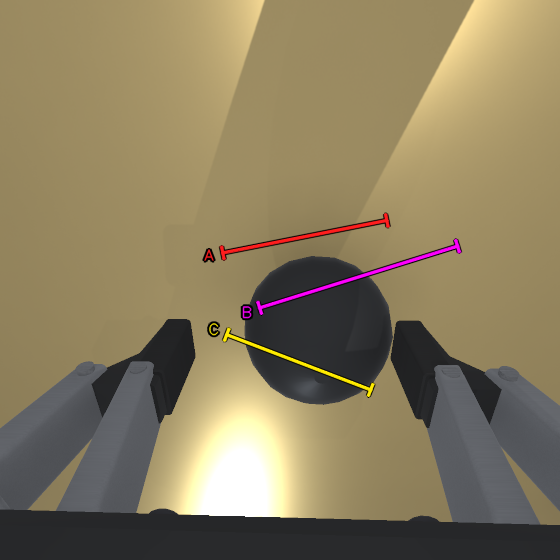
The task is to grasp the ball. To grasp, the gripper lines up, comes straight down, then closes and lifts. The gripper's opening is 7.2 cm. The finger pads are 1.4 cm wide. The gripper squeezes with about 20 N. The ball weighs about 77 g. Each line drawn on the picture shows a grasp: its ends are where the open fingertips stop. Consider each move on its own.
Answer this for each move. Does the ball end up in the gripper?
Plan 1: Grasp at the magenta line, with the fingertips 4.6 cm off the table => No.
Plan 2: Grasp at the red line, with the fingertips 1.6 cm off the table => No.
